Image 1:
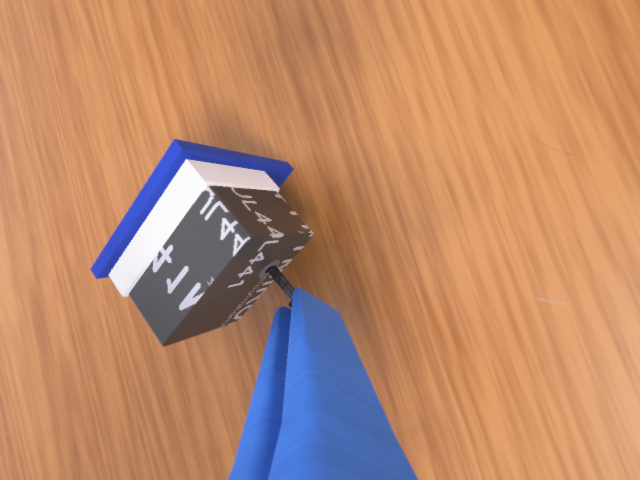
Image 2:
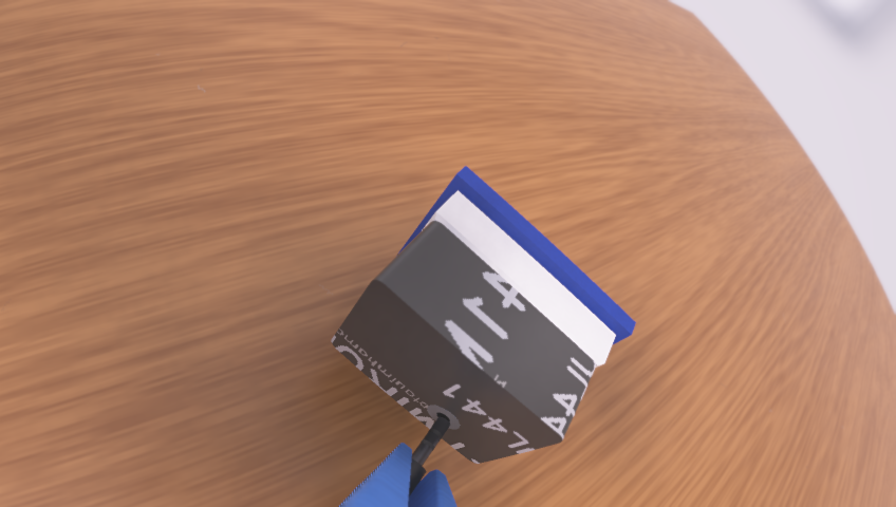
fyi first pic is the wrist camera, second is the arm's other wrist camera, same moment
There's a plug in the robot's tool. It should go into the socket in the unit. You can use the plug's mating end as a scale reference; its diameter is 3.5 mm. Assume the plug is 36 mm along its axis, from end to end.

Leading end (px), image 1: (271, 267)
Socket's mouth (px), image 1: (269, 269)
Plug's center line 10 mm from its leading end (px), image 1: (288, 289)
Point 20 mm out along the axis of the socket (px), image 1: (305, 313)
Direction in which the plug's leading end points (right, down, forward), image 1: [-0.63, -0.72, 0.31]
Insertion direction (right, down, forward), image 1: [-0.63, -0.71, 0.31]
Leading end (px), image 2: (445, 419)
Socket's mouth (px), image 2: (443, 417)
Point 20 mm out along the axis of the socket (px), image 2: (397, 482)
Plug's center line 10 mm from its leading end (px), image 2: (423, 451)
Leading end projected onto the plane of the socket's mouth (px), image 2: (445, 419)
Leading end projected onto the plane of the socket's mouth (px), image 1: (270, 267)
